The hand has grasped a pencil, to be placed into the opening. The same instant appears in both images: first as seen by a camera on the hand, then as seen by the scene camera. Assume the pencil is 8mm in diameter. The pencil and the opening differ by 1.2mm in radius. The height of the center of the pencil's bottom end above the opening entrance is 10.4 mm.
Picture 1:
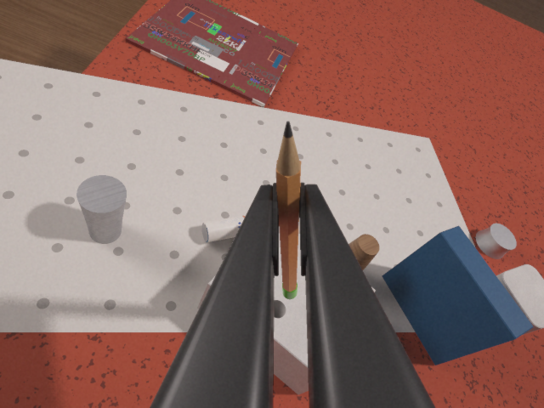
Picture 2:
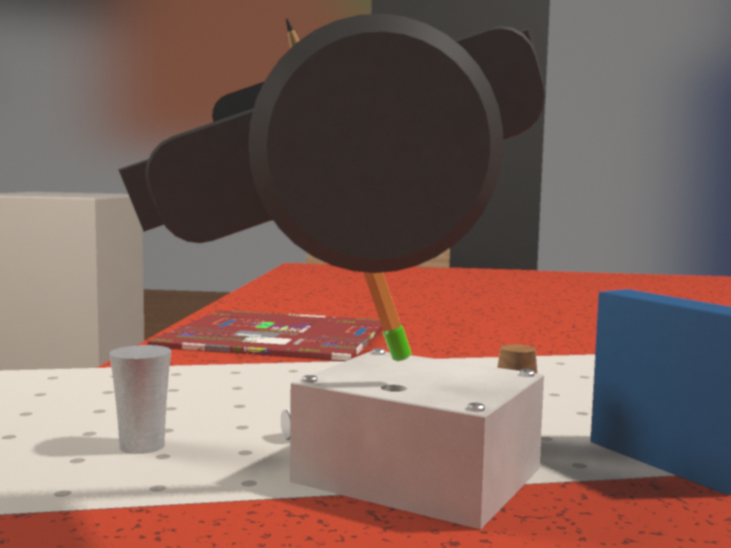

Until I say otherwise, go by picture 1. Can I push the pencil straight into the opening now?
Not yet. Swing the pencil's back end 20 deg right and 4 deg up in the image, pivoting on its leading end. Move the pencil 4 mm left and 6 mm down in the image. Then guide it straight in.

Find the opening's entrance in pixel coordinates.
[277, 308]

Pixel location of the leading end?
[289, 292]

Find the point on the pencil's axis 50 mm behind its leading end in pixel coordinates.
[289, 256]

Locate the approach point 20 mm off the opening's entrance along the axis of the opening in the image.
[289, 296]

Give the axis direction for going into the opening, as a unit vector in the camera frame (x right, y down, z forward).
[-0.30, 0.55, 0.78]

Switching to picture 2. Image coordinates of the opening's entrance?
[393, 388]

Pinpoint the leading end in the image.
[402, 358]

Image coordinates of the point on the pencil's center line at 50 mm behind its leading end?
[361, 238]

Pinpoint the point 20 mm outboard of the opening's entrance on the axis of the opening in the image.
[395, 337]

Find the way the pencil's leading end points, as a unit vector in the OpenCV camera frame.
[0.32, 0.92, 0.23]

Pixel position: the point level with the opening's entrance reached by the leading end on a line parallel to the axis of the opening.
[401, 383]

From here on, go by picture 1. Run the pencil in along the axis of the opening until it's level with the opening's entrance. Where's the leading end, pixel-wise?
[283, 299]
